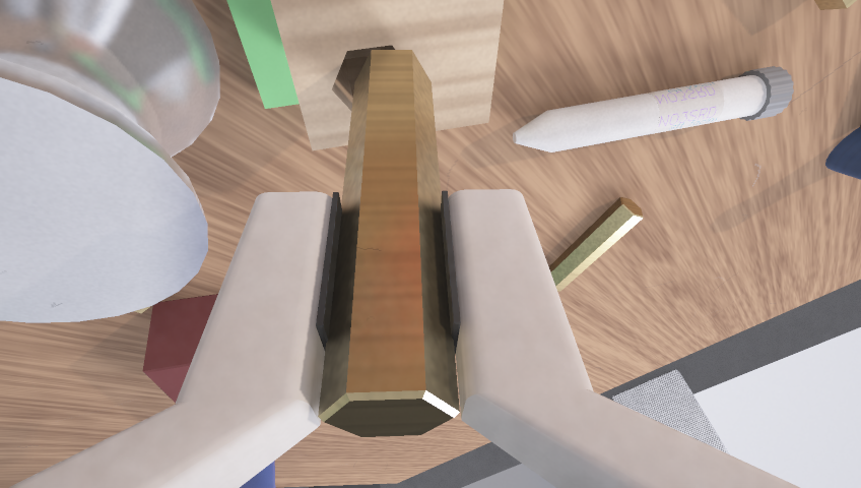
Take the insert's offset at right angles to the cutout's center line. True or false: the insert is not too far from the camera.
True
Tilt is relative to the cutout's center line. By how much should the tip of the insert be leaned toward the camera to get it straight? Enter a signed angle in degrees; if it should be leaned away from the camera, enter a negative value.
3.3°
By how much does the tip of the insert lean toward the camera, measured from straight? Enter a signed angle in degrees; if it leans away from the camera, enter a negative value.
-3.3°
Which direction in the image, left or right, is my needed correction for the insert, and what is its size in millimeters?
Left, 3.4 mm
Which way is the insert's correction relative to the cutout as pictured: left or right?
Left
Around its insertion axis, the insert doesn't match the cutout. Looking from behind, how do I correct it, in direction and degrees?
Counter-clockwise by 2.0°
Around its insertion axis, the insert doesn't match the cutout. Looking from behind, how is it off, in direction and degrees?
Clockwise by 2.0°
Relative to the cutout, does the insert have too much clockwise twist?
Yes.
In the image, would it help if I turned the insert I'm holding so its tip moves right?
No
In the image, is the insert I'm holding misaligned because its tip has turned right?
Yes
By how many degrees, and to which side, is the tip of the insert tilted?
10.6° to the right
